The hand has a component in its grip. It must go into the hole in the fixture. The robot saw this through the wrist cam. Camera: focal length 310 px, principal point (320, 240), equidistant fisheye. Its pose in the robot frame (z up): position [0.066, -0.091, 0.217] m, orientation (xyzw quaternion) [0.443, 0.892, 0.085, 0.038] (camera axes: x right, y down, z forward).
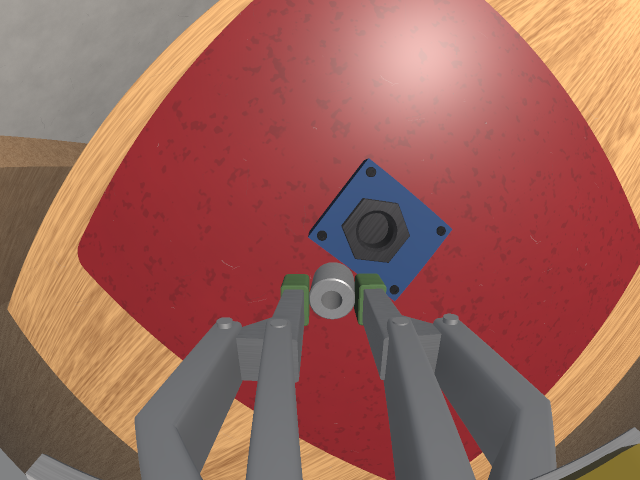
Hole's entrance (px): (376, 231)
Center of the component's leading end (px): (333, 281)
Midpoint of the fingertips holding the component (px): (331, 292)
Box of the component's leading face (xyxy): [312, 262, 354, 299]
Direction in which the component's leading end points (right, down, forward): [0.08, -0.29, 0.95]
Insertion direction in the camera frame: [-0.01, -0.19, 0.98]
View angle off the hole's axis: 14.2°
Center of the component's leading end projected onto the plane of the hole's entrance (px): (331, 266)
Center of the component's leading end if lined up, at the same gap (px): (387, 240)
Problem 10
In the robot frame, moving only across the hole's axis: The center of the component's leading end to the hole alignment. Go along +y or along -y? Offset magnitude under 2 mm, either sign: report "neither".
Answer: +y
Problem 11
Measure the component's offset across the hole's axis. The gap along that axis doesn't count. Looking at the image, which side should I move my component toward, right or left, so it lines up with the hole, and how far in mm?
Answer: Right, 24 mm
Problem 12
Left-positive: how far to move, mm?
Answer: -24 mm
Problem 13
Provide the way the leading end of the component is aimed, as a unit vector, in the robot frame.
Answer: [-0.14, 0.00, -0.99]
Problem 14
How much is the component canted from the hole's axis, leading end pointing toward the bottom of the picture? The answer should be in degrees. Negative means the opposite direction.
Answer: -6.3
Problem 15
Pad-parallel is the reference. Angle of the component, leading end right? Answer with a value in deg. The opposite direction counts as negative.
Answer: 5.0
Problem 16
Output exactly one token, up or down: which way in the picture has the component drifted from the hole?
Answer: down
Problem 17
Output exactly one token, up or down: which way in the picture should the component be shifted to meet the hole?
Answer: up
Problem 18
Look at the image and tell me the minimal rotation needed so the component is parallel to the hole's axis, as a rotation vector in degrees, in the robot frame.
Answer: [0, -8, 0]
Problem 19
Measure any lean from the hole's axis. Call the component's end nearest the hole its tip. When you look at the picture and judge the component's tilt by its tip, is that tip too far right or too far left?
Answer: The tip is too far right.
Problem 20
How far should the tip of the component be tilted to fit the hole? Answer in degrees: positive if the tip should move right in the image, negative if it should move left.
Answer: -4.9°
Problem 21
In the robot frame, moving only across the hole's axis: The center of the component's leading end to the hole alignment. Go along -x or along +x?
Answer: -x
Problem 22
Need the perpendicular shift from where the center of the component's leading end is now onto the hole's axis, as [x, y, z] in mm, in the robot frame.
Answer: [-30.3, 7.8, 0.0]
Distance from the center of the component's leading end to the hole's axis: 31 mm
